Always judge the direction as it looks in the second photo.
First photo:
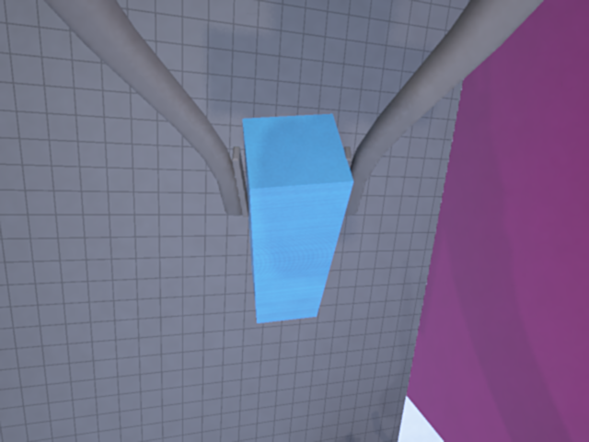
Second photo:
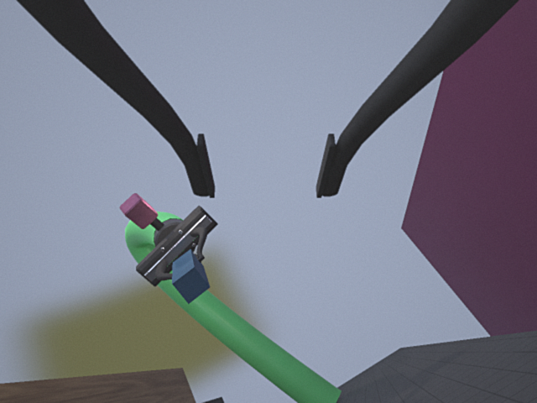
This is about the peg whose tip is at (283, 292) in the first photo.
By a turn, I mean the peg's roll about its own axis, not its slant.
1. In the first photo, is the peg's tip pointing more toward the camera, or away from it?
Away

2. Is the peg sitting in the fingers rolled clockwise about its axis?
Yes
